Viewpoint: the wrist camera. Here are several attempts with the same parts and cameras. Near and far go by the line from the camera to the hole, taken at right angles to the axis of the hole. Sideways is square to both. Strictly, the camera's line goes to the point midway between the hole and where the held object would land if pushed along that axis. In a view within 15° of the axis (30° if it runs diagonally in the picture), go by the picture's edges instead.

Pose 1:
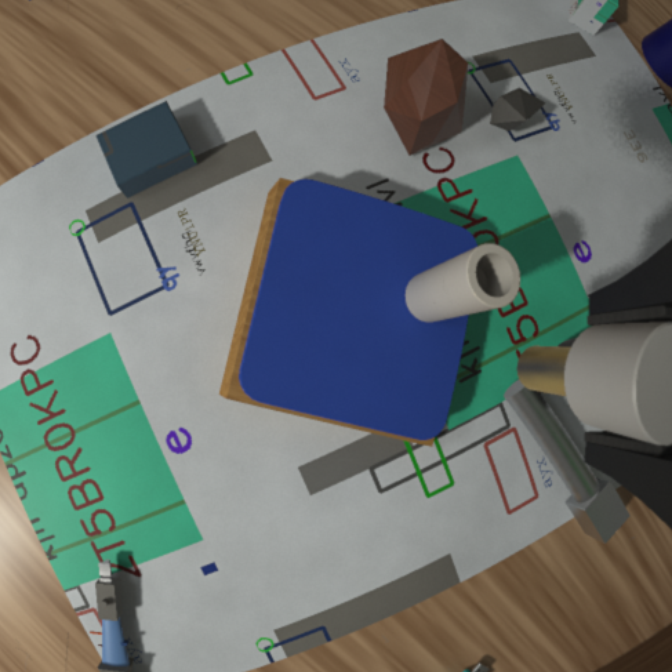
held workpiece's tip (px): x=535, y=368
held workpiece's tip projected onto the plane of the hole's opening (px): x=529, y=368
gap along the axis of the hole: 2.9 mm

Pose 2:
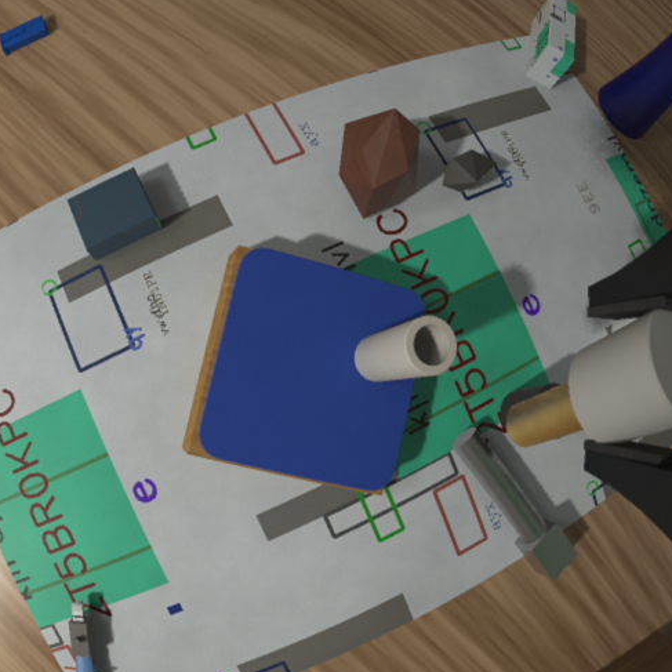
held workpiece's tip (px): x=523, y=425
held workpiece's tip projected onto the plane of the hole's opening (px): x=480, y=422
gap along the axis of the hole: 23.8 mm

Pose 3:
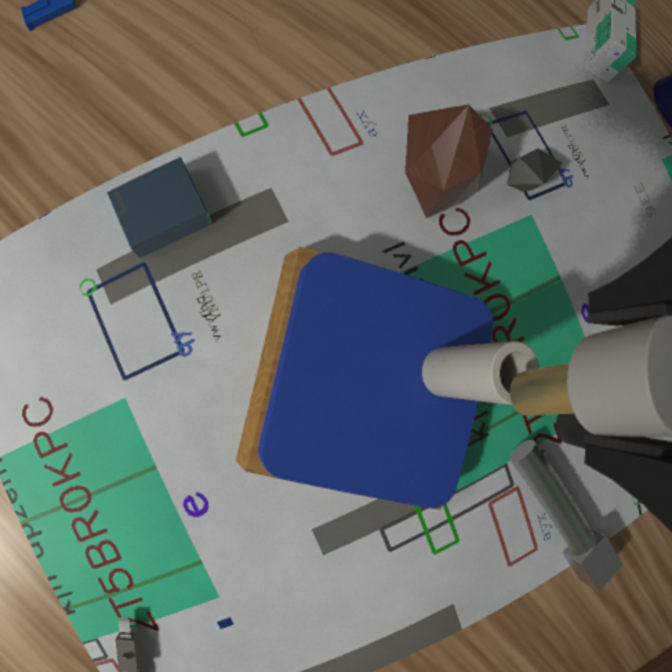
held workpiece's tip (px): x=527, y=393
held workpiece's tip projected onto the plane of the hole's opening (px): x=515, y=392
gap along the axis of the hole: 6.4 mm

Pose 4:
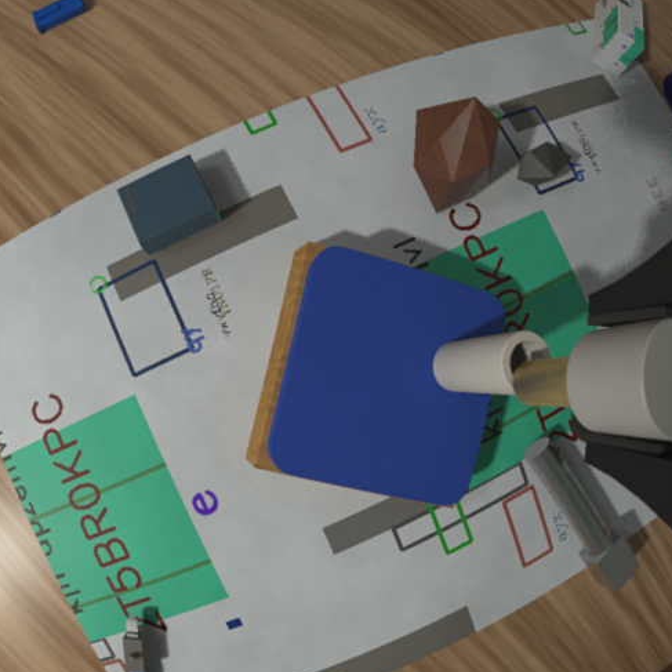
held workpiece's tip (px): x=530, y=382
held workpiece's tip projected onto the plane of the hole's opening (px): x=527, y=382
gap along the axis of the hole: 1.6 mm

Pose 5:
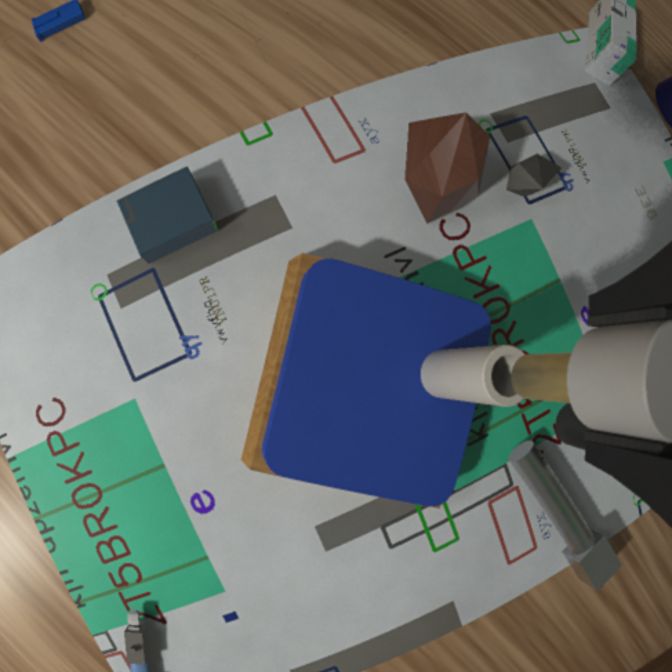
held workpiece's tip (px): x=528, y=376
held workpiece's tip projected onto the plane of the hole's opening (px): x=508, y=375
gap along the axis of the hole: 11.6 mm

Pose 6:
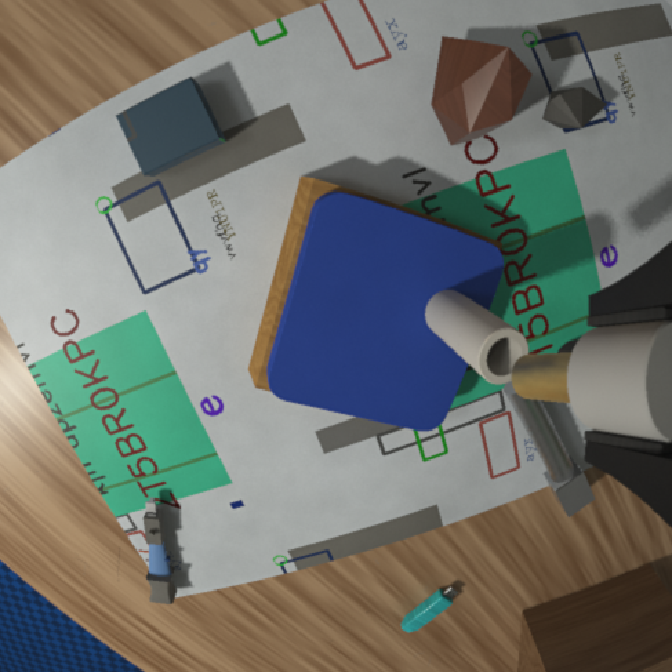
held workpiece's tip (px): x=528, y=376
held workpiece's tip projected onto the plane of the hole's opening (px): x=504, y=356
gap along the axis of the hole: 16.2 mm

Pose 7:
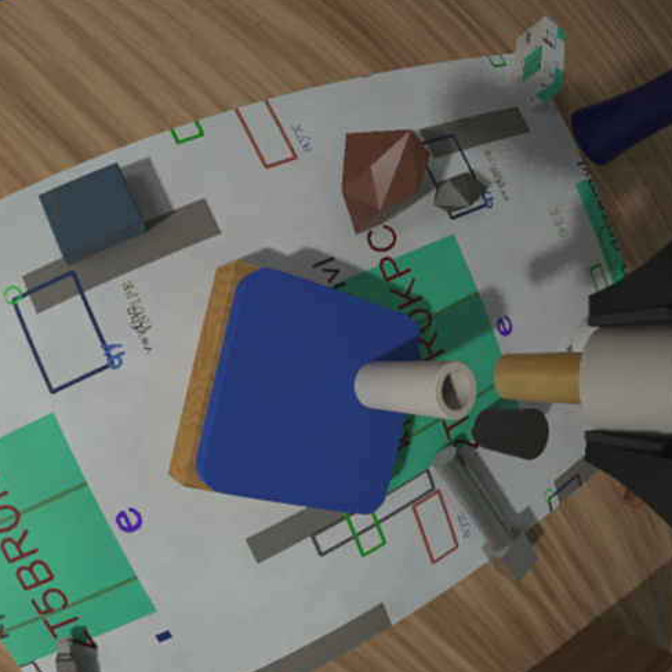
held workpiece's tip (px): x=508, y=376
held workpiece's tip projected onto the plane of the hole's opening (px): x=451, y=374
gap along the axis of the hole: 25.7 mm

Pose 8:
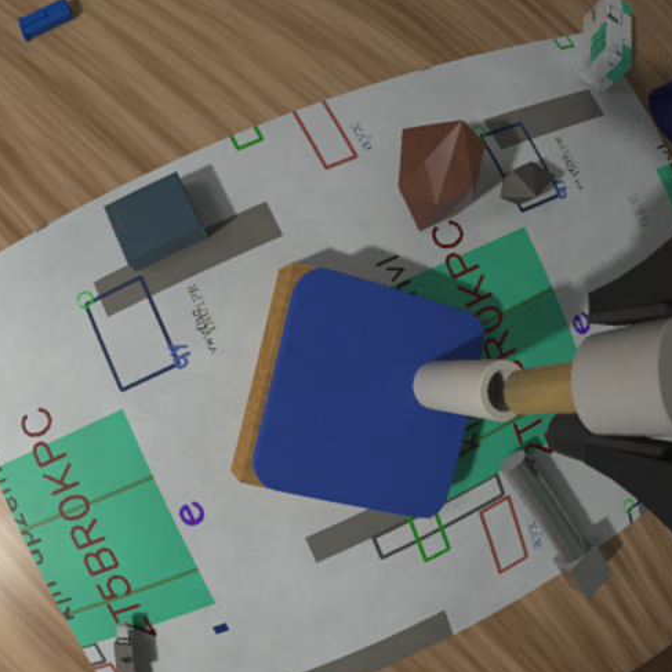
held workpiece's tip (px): x=520, y=392
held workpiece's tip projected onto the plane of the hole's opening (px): x=500, y=390
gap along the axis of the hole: 10.9 mm
